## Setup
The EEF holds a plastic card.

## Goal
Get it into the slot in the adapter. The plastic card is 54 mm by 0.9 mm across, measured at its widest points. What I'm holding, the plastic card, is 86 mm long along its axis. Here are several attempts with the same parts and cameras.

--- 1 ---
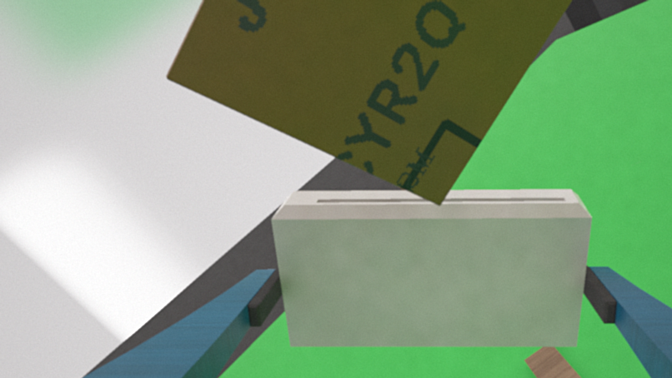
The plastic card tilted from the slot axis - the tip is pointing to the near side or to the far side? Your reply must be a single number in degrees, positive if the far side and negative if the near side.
-8

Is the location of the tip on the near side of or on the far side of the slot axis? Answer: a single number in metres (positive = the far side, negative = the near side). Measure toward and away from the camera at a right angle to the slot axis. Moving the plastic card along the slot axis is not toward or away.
-0.0232

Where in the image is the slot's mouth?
(440, 200)

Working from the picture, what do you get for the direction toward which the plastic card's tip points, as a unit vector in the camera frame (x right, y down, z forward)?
[-0.53, 0.82, 0.22]

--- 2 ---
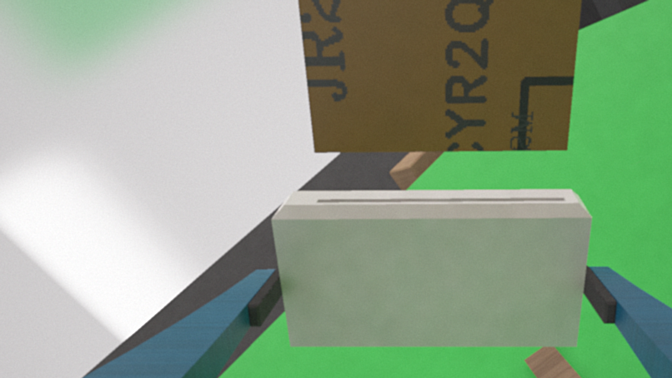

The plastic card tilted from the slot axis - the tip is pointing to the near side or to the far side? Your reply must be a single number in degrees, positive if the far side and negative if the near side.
0

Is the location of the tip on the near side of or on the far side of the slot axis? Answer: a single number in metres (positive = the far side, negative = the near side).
0.0000

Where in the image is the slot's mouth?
(440, 200)

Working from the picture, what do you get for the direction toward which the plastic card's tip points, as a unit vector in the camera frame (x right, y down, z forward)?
[0.02, 0.90, 0.43]

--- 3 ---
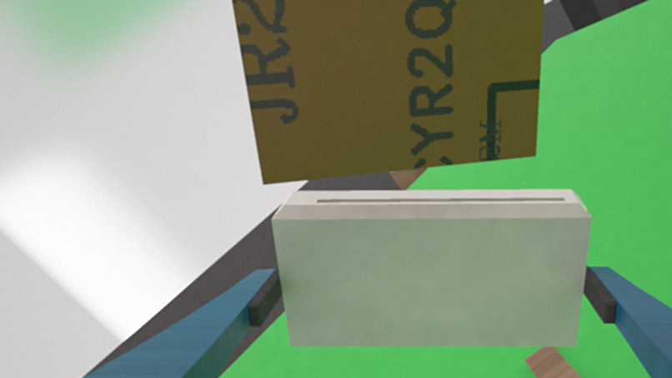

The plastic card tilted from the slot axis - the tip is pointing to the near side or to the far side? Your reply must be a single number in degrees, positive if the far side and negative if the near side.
0

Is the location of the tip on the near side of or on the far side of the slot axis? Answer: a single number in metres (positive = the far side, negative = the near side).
-0.0118

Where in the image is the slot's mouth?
(440, 200)

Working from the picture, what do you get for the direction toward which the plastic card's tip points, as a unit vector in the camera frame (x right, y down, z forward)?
[0.03, 0.90, 0.43]

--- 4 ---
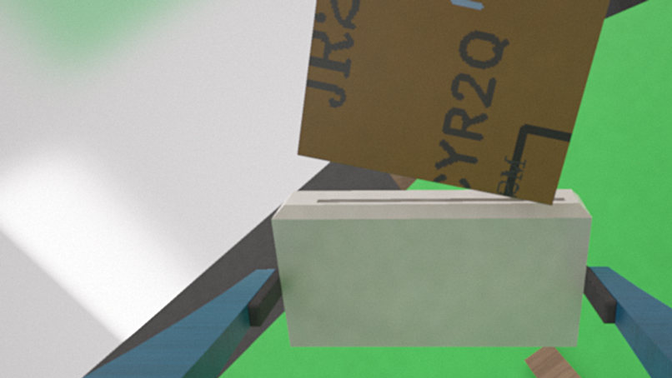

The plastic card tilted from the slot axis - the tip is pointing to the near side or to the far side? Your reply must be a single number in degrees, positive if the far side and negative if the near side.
-7

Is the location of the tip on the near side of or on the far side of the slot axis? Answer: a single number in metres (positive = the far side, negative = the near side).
-0.0058

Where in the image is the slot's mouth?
(440, 200)

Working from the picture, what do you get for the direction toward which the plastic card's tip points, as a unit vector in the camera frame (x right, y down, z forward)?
[-0.20, 0.93, 0.31]

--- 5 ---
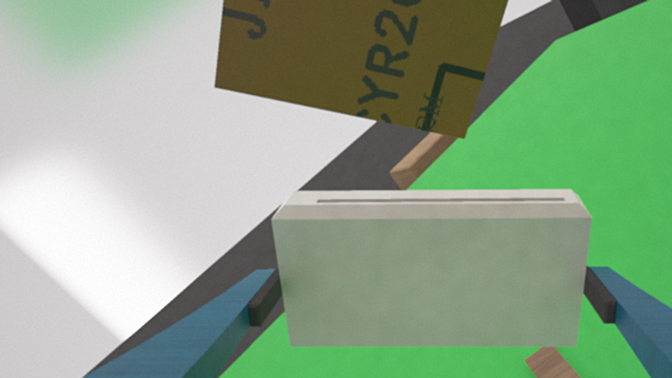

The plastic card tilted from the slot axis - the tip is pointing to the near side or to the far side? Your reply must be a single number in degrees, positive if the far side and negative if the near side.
3

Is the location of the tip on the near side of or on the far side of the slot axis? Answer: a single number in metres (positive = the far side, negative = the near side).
0.0044

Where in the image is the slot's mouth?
(440, 200)

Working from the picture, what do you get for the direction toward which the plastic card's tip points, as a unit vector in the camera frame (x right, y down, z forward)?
[-0.27, 0.86, 0.44]

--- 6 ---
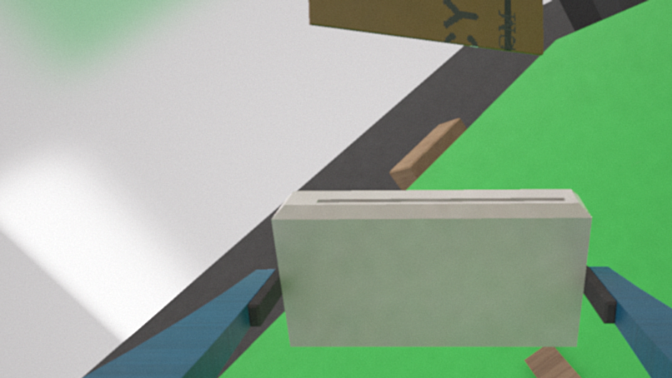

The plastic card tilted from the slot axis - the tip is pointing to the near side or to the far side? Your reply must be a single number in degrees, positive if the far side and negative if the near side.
-22

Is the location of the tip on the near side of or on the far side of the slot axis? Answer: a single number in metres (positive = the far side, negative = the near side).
0.0067

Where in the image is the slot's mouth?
(440, 200)

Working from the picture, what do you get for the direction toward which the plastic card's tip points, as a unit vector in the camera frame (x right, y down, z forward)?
[0.01, 1.00, 0.06]

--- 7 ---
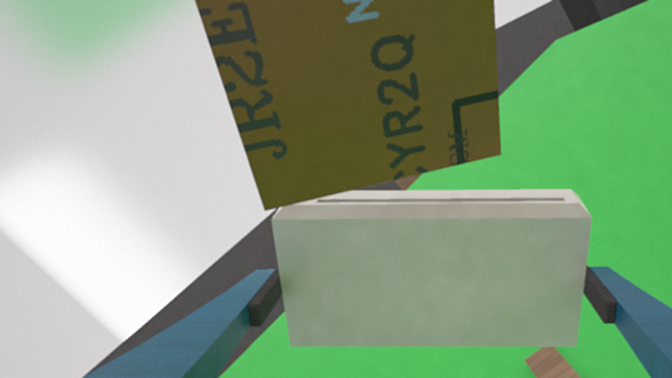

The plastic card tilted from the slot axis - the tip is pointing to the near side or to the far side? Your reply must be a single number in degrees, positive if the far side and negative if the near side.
9

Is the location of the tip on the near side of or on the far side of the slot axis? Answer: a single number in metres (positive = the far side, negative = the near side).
0.0015

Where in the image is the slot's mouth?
(440, 200)

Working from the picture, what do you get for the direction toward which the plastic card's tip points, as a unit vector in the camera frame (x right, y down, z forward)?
[0.12, 0.82, 0.56]
